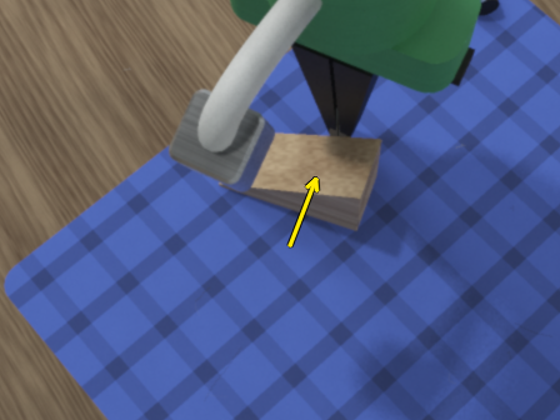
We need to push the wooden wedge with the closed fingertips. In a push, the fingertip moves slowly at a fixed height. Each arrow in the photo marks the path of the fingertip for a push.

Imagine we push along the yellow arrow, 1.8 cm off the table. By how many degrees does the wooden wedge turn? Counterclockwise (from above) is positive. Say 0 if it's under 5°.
0

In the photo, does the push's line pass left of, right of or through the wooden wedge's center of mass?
Through it

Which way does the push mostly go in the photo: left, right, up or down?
up

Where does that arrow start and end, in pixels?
From [290, 245] to [315, 179]
